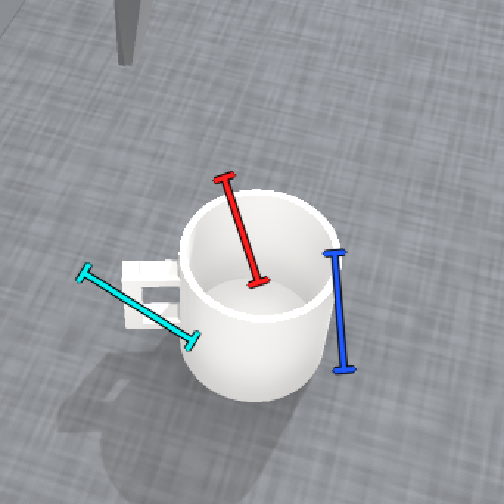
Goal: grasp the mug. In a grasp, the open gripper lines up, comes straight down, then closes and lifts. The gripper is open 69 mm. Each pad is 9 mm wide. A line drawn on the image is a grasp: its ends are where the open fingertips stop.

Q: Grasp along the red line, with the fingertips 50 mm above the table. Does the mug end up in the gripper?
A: Yes
